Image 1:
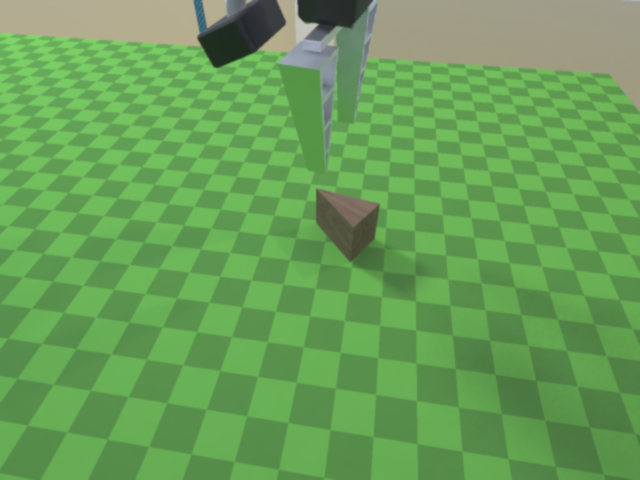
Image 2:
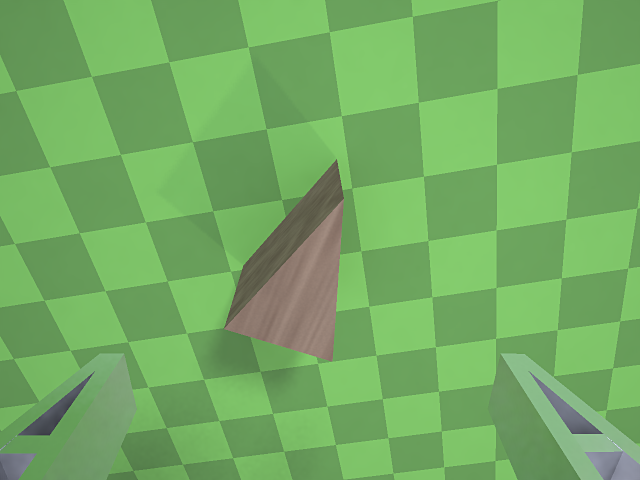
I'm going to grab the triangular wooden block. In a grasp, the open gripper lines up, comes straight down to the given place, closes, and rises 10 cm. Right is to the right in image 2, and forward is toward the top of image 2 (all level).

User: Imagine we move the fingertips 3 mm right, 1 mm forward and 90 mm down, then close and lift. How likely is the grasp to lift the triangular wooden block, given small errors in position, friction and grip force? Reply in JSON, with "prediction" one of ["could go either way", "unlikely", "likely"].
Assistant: {"prediction": "likely"}

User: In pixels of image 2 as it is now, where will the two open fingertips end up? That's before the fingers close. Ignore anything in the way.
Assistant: (228, 209) and (415, 210)

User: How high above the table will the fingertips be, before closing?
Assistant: 11 mm
